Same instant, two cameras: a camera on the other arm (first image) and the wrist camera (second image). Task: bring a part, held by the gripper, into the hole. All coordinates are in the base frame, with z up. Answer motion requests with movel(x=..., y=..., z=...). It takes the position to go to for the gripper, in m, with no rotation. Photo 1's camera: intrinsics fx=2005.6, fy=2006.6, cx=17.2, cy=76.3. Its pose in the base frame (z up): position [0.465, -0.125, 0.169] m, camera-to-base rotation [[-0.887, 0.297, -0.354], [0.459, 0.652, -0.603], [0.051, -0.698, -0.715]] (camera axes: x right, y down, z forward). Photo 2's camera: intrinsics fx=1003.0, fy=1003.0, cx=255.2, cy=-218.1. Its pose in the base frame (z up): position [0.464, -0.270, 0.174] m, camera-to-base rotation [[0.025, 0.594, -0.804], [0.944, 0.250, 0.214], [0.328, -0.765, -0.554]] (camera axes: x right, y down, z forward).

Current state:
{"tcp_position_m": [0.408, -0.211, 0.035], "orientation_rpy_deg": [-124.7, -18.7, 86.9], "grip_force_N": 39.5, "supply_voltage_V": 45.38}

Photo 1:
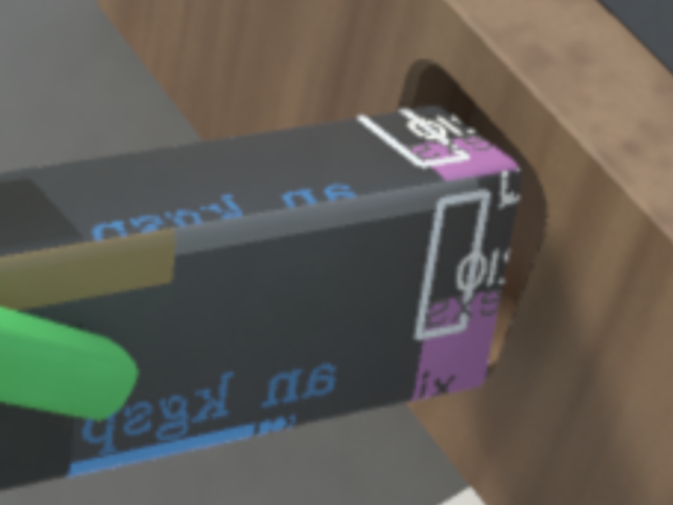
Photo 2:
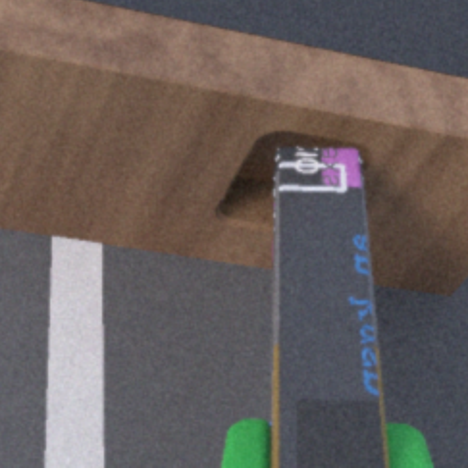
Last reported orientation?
[-124.7, -18.7, 86.9]
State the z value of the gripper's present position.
0.035
